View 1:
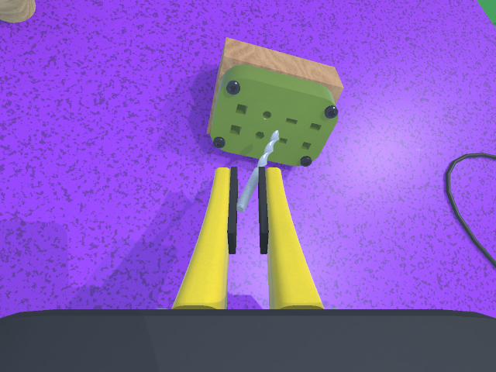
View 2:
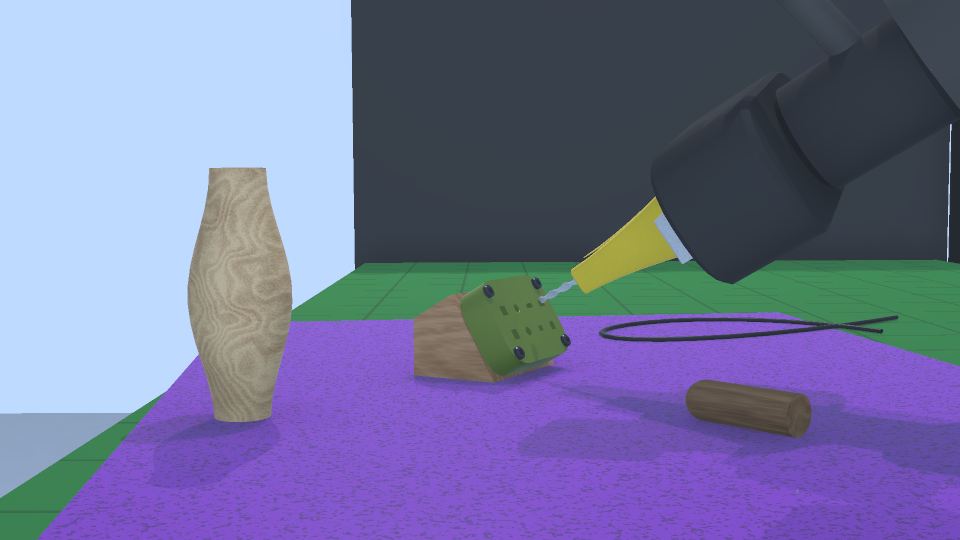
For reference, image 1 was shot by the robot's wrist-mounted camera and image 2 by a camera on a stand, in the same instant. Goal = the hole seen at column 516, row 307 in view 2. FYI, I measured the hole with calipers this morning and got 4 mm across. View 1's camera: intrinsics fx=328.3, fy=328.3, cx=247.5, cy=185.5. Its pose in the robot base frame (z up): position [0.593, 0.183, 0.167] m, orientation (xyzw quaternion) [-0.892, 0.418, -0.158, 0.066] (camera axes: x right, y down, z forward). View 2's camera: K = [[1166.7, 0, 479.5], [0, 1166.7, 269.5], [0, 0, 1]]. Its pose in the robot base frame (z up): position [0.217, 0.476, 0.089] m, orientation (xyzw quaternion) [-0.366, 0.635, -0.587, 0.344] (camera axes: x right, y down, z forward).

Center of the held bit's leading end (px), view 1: (277, 133)
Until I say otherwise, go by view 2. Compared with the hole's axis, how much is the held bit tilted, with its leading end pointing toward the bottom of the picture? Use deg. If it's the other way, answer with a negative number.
-1
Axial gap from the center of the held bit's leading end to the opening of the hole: 10 mm
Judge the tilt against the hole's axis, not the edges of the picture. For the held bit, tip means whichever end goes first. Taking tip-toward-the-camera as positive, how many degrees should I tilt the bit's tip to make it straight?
19 degrees
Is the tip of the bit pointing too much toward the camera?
No
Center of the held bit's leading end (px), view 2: (540, 300)
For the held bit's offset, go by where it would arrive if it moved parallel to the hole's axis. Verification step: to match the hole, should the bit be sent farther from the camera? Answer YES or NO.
NO
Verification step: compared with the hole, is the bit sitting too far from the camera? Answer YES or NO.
YES
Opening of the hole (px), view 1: (266, 115)
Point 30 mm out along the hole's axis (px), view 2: (567, 277)
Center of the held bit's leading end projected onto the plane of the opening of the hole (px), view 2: (523, 310)
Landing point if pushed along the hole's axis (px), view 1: (275, 120)
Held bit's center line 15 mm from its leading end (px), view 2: (561, 288)
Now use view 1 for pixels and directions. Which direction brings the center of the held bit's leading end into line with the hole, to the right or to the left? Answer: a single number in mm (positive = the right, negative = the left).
-4
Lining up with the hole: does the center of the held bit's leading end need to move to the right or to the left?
Left
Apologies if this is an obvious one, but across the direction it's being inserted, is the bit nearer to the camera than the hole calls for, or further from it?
further
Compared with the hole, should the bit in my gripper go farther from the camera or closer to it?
It should go closer to the camera.
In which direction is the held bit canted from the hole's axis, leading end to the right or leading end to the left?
Right
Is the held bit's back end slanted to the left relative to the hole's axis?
Yes
